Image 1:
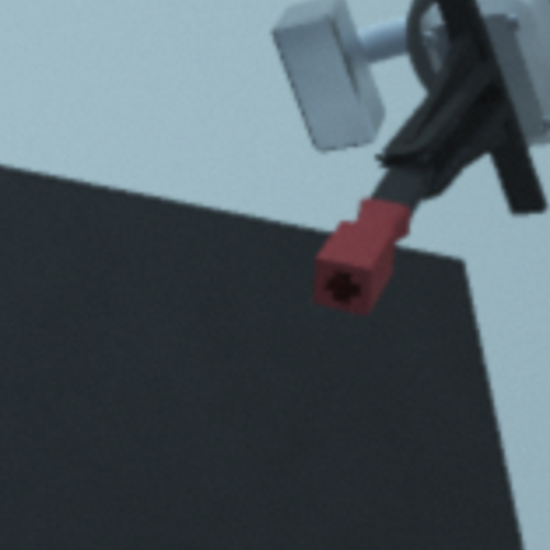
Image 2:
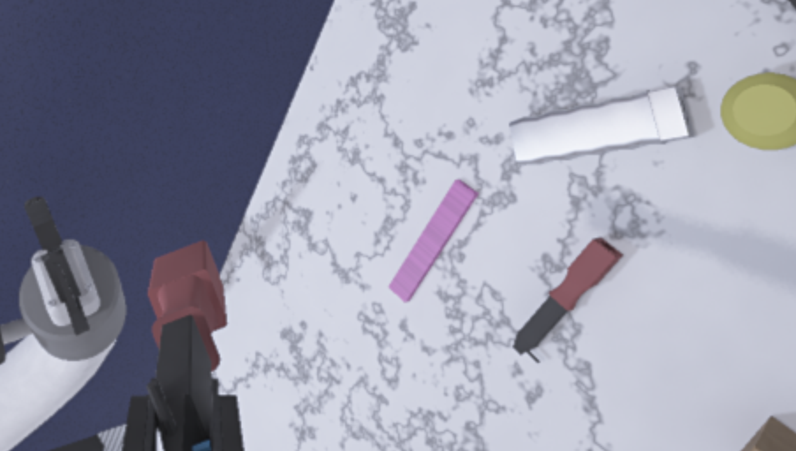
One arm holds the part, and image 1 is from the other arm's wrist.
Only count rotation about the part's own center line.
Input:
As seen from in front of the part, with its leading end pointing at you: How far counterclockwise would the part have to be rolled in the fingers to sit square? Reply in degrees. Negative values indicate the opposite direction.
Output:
22
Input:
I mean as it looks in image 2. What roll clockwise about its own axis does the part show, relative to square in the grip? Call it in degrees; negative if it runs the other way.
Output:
-22
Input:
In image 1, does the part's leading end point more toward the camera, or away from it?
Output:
Toward
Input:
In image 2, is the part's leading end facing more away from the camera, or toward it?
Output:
Away
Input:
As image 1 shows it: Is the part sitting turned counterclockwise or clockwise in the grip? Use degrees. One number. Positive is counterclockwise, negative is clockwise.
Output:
-22
